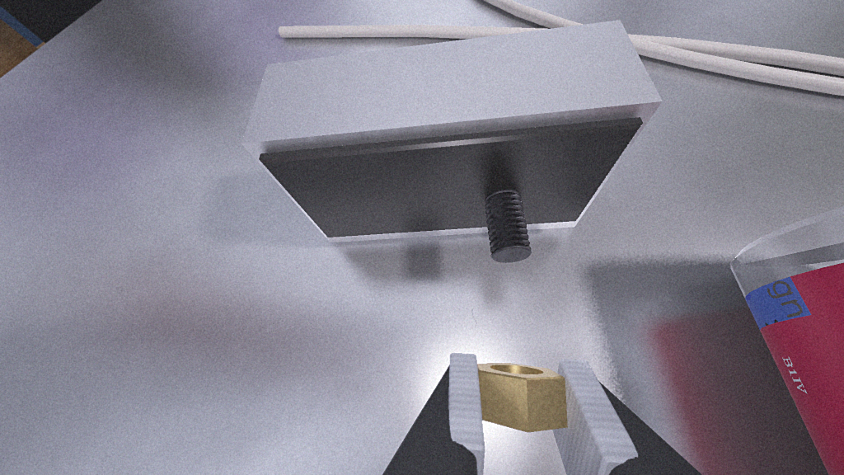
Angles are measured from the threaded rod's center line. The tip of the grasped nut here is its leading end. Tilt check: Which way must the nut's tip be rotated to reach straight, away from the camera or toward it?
The tip must be rotated 11° away from the camera.
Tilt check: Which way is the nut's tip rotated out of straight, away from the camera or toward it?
The tip is rotated 11° toward the camera.
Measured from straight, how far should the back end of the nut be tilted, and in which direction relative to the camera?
11°, toward the camera
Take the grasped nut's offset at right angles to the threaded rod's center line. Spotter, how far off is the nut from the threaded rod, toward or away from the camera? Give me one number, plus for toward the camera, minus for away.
+2.2 mm
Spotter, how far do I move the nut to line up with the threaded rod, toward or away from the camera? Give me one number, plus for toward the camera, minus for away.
-2.2 mm
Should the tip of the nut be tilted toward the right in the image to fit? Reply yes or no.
no
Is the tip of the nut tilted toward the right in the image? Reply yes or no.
yes
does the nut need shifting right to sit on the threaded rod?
yes
